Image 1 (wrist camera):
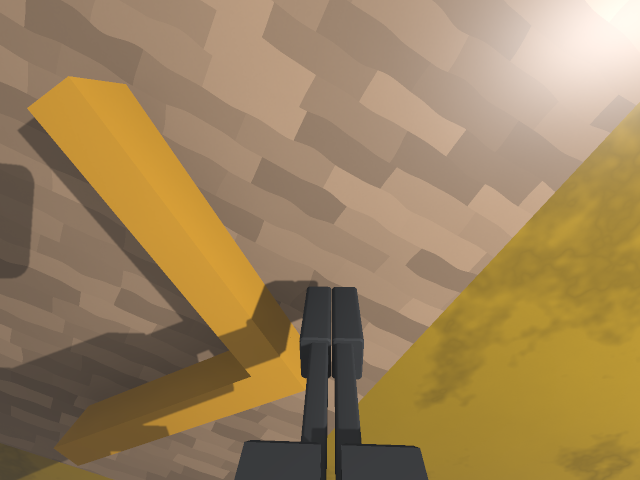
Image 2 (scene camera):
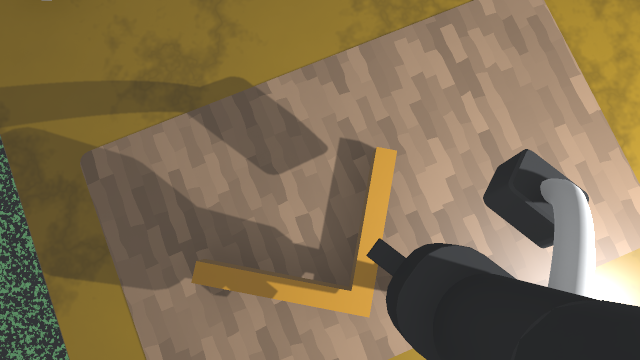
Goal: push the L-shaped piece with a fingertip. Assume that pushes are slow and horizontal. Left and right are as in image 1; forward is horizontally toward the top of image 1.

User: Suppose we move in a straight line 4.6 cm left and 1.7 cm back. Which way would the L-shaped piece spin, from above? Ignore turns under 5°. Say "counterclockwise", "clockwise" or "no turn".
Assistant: no turn

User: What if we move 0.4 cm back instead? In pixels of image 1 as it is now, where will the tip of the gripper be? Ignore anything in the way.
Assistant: (331, 312)
